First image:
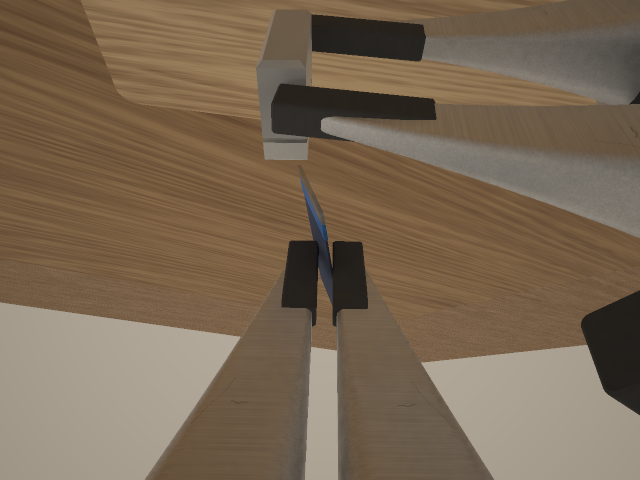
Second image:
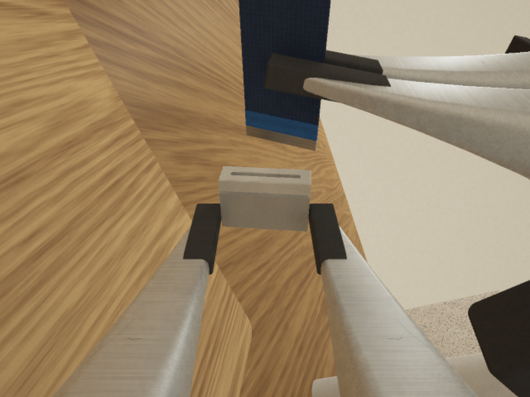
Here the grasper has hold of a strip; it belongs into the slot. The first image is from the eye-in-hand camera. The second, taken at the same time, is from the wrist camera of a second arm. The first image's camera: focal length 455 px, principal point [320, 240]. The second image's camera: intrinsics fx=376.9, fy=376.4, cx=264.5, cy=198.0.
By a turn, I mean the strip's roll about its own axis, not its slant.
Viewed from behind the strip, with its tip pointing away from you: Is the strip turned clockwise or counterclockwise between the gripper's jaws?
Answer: clockwise

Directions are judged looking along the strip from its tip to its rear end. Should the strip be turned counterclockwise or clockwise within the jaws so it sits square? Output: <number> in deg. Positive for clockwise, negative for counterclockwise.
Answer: 17

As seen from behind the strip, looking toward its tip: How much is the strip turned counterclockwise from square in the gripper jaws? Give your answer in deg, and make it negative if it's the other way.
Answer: -17

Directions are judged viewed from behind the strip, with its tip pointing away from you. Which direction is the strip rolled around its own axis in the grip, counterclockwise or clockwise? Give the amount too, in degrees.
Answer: 17° clockwise
